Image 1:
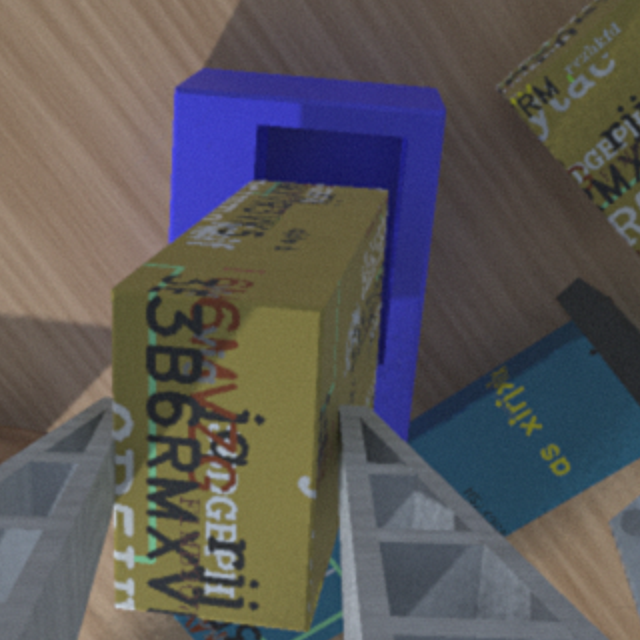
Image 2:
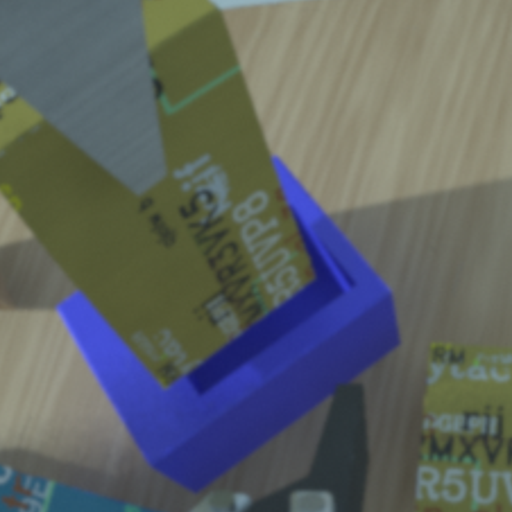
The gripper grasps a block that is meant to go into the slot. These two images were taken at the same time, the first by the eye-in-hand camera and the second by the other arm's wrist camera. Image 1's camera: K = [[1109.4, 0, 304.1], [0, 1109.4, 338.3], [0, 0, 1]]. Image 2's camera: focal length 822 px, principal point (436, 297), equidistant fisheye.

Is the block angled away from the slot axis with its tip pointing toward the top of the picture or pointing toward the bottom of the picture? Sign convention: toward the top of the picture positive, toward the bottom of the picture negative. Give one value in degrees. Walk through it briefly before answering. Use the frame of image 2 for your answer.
Tip at (212, 297)
30 mm back along its center line: (171, 229)
If it were straight, that would be at (174, 240)
The difference has a component of 12.4 px toward the top of the picture
At about 4.24 px/mm, that's 12.4 / 4.24 = 2.9 mm
Its tail end leans asin(2.9 / 30) = 6° that way, so its tip points toward the bottom of the picture
=> -6

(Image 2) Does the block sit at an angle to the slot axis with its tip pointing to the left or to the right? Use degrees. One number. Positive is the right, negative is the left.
2

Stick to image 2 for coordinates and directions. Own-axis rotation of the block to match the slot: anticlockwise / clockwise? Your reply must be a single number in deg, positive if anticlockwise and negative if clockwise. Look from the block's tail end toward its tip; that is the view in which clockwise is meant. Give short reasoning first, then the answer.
Across its tip, its midline runs from (140, 350) to (283, 246)
Matched to the slot, that would run from (139, 348) to (285, 248)
So it's rolled about 2° anticlockwise
=> -2

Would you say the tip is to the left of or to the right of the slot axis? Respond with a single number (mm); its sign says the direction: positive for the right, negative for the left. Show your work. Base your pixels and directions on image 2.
Tip at (212, 297), slot at (246, 296)
Gap along the axis ≈ 8.9 mm
Pushed straight in, it lands at (221, 311)
Its miss has a component of 23.3 px to the left
Scale that way ≈ 3.8 px/mm
Offset = 23.3 / 3.8 = 6.1 mm
=> -6.1

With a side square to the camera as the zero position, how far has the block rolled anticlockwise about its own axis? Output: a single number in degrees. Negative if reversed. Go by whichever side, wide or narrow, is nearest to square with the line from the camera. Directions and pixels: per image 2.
6

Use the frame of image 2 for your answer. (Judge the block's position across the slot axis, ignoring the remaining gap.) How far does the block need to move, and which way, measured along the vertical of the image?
4.2 mm toward the top

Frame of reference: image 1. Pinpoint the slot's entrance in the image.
(322, 248)

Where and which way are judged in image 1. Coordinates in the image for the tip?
(314, 295)

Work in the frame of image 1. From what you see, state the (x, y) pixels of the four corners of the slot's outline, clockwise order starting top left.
(256, 124), (408, 137), (383, 365), (242, 351)

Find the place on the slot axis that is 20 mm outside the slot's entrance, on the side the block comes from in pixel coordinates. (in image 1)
(317, 276)

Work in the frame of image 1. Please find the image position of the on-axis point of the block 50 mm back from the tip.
(265, 378)

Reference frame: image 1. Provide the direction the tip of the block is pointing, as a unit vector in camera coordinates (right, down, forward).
[0.16, -0.29, 0.94]

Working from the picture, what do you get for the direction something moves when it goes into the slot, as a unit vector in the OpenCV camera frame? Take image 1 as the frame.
[0.06, -0.33, 0.94]

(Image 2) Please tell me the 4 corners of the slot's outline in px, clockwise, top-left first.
(141, 308), (291, 204), (357, 284), (199, 396)

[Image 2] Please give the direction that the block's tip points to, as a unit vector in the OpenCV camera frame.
[0.06, 0.49, 0.87]

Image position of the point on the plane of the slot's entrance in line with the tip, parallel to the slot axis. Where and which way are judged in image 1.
(317, 283)
